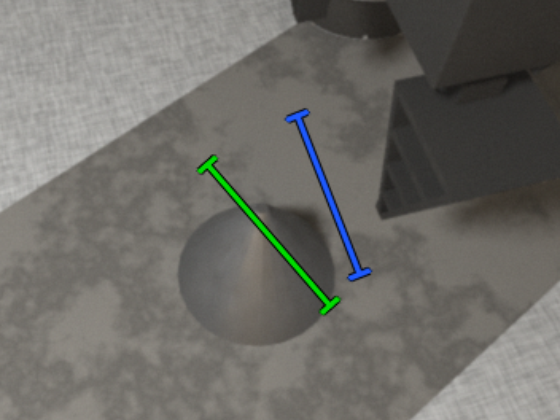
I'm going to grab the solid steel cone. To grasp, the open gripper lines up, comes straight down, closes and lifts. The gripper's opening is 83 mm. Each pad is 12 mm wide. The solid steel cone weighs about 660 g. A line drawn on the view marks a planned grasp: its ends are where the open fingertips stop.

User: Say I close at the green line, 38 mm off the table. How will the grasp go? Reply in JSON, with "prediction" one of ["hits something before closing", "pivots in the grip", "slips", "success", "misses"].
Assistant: {"prediction": "slips"}
